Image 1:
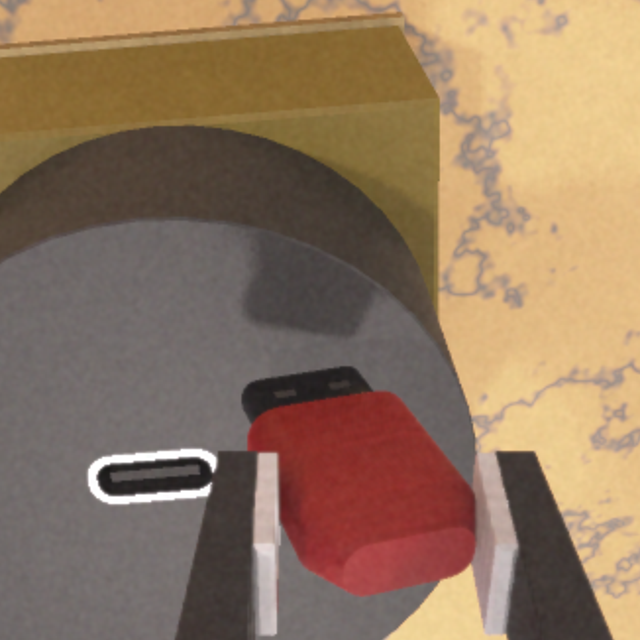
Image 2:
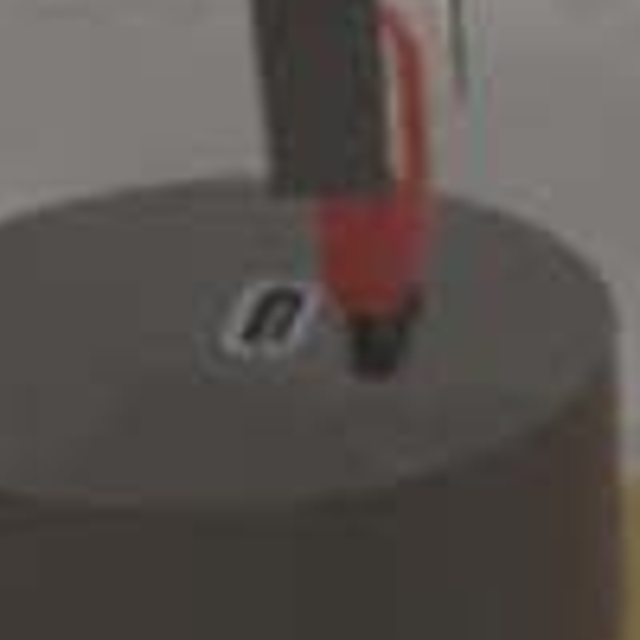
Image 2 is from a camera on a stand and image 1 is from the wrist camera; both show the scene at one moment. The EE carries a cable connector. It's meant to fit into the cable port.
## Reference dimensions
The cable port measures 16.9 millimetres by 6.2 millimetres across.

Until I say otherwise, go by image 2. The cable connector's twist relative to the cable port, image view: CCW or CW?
CW

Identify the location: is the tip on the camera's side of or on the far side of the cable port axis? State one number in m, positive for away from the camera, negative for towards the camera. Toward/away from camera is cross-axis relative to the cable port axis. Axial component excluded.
-0.0256

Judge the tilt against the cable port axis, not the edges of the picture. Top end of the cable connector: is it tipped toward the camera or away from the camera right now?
toward

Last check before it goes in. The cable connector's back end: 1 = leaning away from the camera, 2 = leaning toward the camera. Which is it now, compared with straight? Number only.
2

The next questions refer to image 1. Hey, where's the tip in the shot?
x=301, y=390

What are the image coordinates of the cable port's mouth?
x=154, y=476

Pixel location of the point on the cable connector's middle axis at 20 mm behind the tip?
x=353, y=472

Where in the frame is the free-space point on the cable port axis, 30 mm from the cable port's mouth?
x=139, y=623

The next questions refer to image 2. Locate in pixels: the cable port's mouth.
x=272, y=316

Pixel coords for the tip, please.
x=387, y=333

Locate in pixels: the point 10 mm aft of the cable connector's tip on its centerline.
x=380, y=258

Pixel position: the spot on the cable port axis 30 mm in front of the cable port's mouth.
x=253, y=61

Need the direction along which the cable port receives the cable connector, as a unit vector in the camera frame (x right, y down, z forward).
[0.02, 0.79, 0.61]

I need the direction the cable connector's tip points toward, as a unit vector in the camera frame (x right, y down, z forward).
[0.03, 0.61, 0.79]

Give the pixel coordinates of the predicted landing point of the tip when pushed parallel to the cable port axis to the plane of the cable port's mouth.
x=392, y=407

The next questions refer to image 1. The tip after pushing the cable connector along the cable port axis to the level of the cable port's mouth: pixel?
x=297, y=356
